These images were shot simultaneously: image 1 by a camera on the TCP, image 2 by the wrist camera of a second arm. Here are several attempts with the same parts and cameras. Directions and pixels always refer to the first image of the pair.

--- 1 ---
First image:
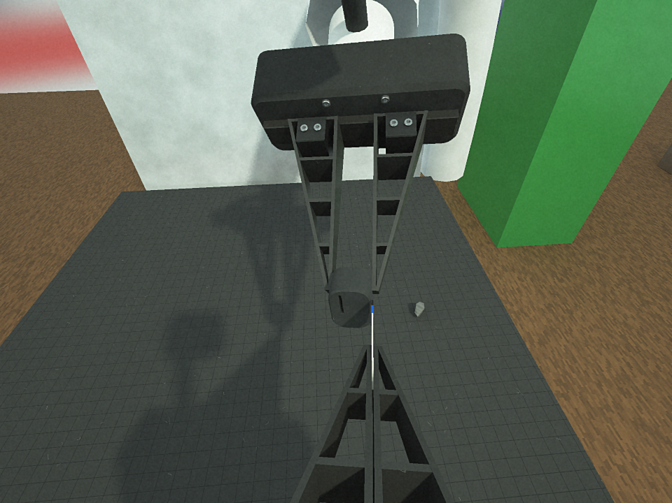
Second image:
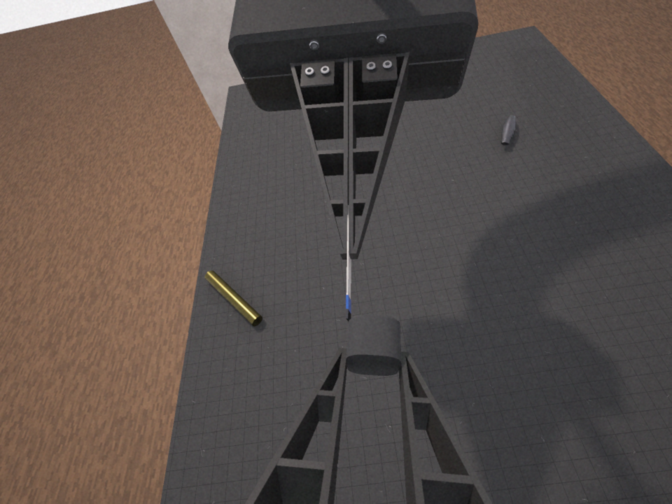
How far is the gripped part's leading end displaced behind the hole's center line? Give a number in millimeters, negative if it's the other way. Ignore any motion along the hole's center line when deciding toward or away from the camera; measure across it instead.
0.1

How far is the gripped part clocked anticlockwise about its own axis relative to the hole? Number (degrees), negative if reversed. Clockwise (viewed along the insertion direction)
-2.8

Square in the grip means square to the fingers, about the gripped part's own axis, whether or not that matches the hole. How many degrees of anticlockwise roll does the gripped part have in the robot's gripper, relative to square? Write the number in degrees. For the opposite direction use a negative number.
0.0

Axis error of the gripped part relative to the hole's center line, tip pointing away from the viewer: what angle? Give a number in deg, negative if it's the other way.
14.6

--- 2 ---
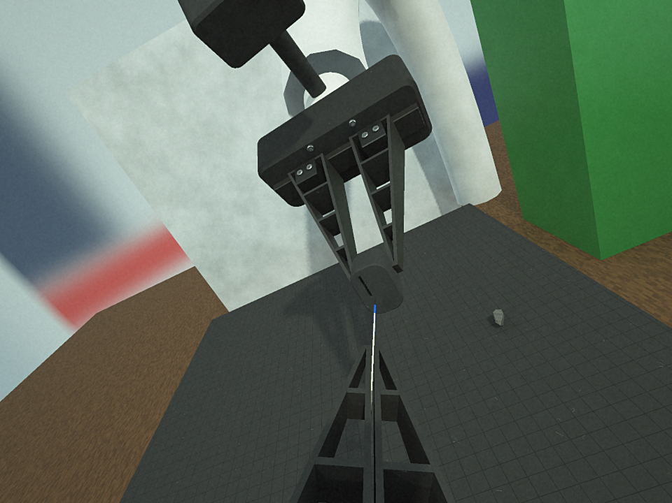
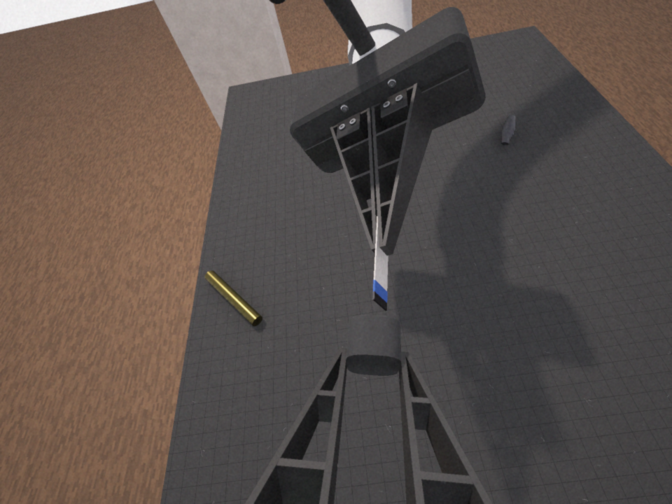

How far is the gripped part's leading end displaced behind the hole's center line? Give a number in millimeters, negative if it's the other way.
5.4

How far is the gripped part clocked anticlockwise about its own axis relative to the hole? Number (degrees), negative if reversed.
-28.6

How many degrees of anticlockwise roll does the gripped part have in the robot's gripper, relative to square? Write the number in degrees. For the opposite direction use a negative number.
0.0

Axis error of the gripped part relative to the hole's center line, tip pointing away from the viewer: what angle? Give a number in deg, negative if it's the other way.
-0.4

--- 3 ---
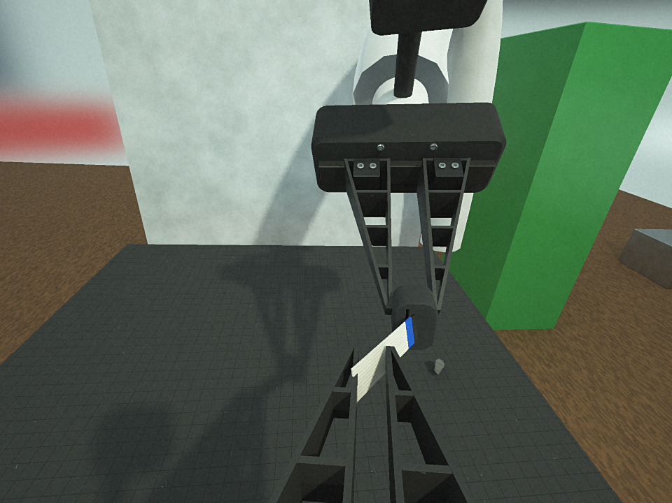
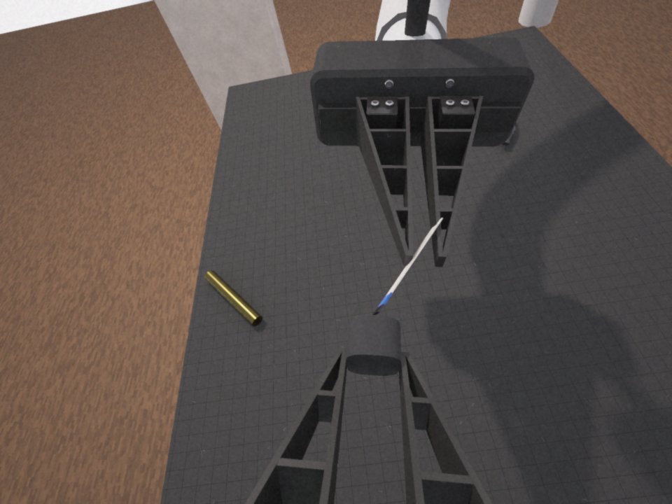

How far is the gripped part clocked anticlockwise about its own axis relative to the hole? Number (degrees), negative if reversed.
13.4

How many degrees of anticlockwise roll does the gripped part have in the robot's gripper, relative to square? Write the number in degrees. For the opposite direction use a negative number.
10.3

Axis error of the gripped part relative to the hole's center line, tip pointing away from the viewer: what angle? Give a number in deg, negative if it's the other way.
17.5

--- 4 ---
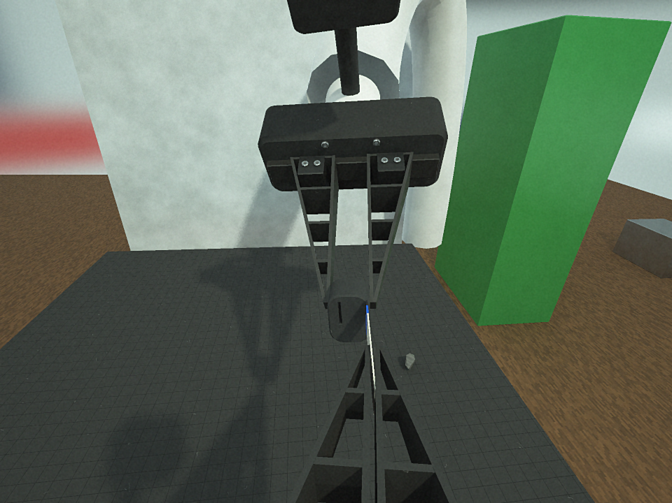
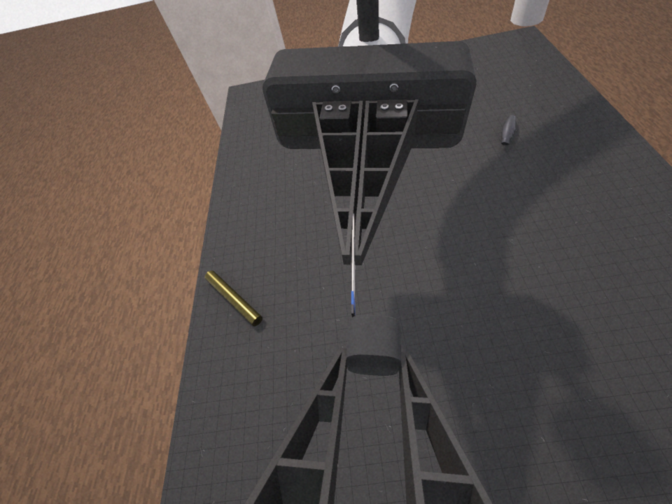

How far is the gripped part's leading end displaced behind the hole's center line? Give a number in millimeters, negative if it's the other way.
-3.0

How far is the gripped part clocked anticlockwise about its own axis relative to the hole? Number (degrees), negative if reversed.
-1.8

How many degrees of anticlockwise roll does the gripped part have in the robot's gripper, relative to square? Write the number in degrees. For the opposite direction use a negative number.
0.0

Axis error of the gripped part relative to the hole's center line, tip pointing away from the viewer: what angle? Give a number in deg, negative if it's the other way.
0.3

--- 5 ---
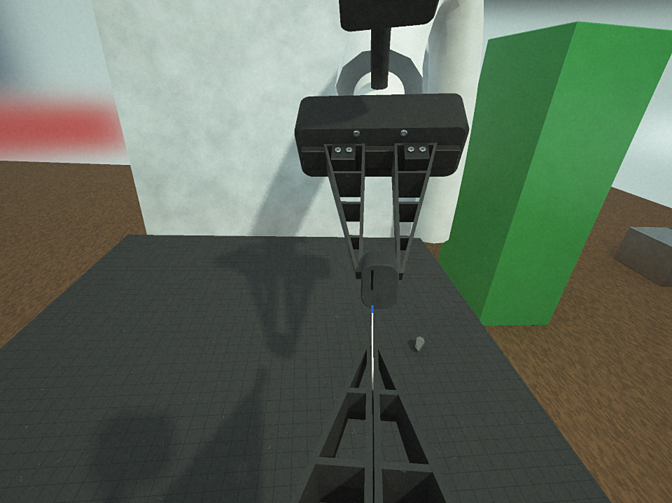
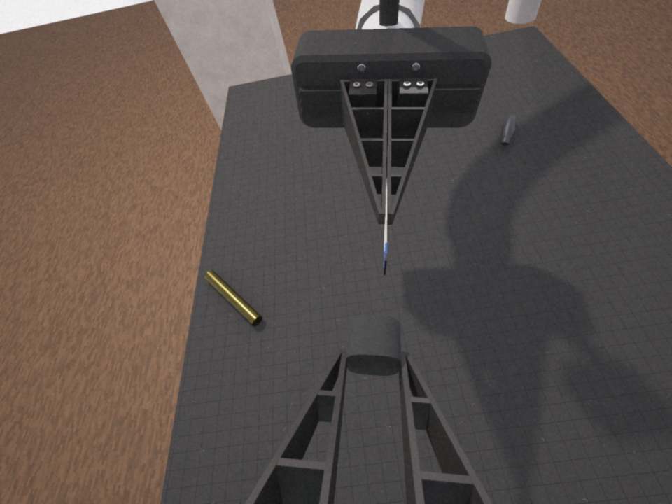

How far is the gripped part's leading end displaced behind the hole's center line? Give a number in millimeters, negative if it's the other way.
0.0

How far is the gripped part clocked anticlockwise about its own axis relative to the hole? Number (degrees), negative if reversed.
0.0

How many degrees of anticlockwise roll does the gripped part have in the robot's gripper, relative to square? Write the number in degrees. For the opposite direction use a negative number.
0.0

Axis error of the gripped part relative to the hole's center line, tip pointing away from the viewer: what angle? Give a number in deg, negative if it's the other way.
0.0
